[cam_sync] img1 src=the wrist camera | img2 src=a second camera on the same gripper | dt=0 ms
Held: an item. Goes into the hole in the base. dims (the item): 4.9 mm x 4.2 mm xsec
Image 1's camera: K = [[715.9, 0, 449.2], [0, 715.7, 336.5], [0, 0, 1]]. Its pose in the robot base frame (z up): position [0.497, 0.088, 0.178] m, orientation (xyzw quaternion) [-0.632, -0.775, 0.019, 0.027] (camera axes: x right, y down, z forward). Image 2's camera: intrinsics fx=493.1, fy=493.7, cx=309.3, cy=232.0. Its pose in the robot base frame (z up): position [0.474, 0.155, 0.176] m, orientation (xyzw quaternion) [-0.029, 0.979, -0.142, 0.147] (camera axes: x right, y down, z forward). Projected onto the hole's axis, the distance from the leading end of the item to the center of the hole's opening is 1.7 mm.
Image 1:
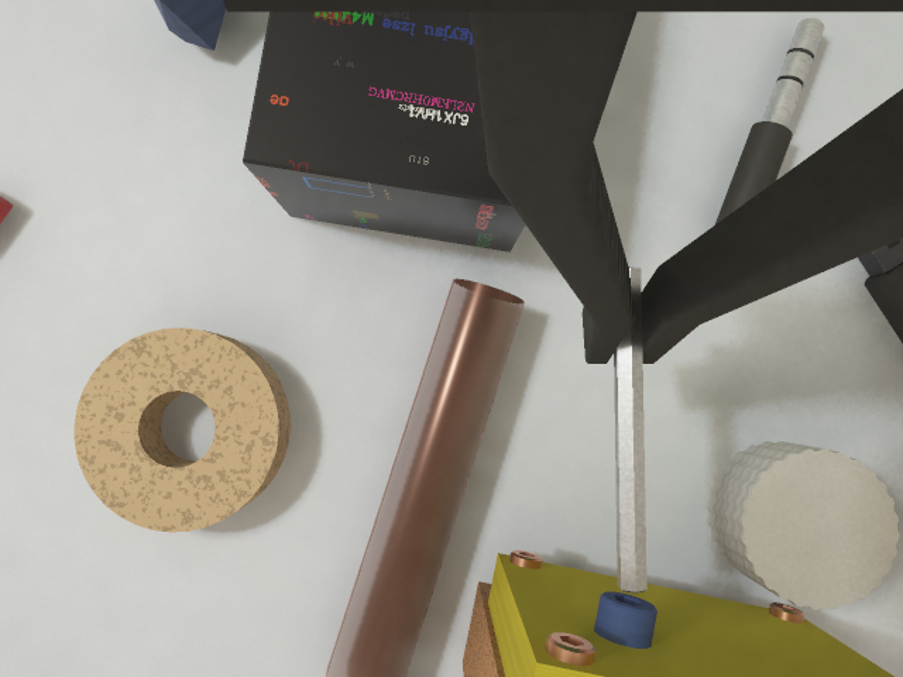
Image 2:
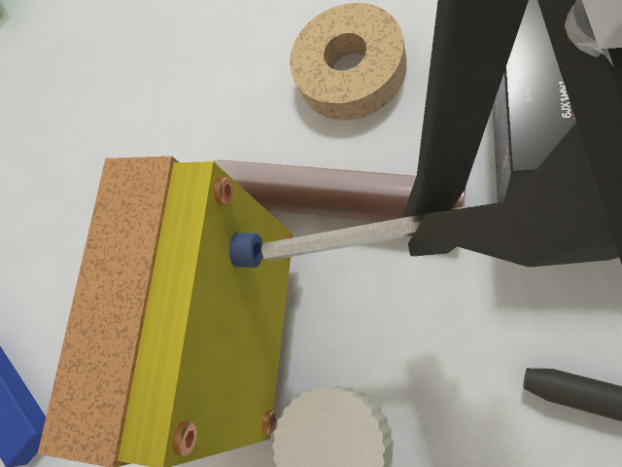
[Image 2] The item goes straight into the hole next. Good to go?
No. Swing the item's rear end 11° down in the image and 3° toward the camera, pivoting on its tip. Shift the item 0.5 mm toward the camera. Then push it straight in.
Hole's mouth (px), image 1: [629, 600]
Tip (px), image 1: [632, 589]
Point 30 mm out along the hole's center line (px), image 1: [662, 419]
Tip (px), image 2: [263, 252]
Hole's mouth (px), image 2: [257, 250]
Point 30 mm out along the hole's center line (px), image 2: [369, 253]
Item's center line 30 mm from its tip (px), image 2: [375, 232]
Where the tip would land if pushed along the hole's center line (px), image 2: [257, 252]
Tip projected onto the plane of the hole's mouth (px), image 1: [630, 600]
